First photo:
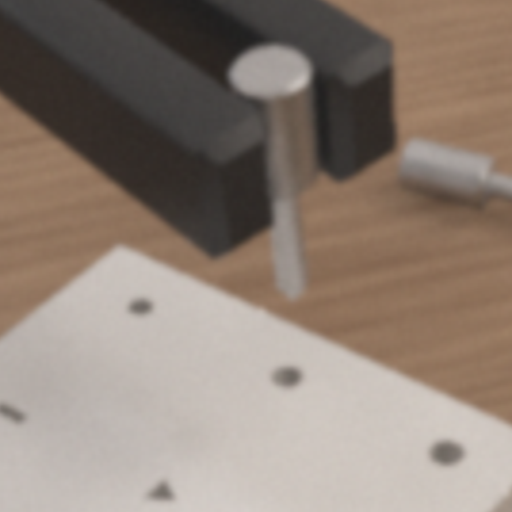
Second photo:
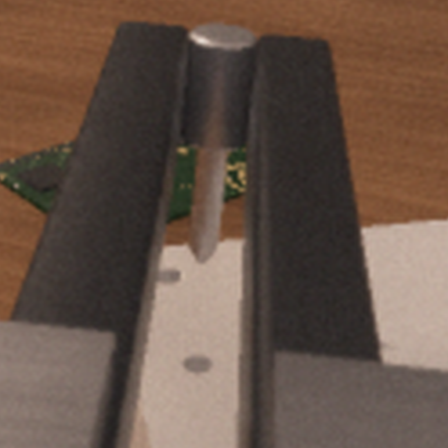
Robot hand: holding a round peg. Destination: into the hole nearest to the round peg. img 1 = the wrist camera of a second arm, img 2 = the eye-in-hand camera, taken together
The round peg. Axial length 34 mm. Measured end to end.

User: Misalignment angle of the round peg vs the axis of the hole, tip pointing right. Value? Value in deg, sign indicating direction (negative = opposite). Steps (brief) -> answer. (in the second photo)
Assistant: Tip at (201, 262)
30 mm back along its center line: (220, 64)
If it were straight, that would be at (199, 64)
The difference has a component of 21.2 px right
At about 7.52 px/mm, that's 21.2 / 7.52 = 2.8 mm
Its top leans asin(2.8 / 30) = 5° that way, so its tip points left
=> -5
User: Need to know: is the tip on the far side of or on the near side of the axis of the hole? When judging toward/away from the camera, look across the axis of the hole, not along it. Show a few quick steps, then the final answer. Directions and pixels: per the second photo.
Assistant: The second photo: tip at (201, 262), hole at (197, 364)
The first photo: tip at (293, 296), hole at (287, 376)
Let g be the gap along the axis, d the offset away from the second photo's camera, and s the offset to the right in the second photo
s ≈ 0.7 mm
In the second photo it looks 14.1 mm out along the axis: 0.83 g + 0.56 d = 14.1
In the first photo it looks 10.2 mm out along the axis: 0.75 g - 0.49 d - 0.44 s = 10.2
Solving: g = 15.5 mm, d = 2.2 mm
=> far side
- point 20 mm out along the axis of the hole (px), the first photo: (284, 257)
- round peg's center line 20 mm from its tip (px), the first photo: (281, 171)
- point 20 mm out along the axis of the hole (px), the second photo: (196, 242)
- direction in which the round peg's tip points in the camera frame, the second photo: [-0.07, 0.93, 0.36]
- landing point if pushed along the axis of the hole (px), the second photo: (202, 354)
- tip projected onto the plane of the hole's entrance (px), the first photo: (295, 387)
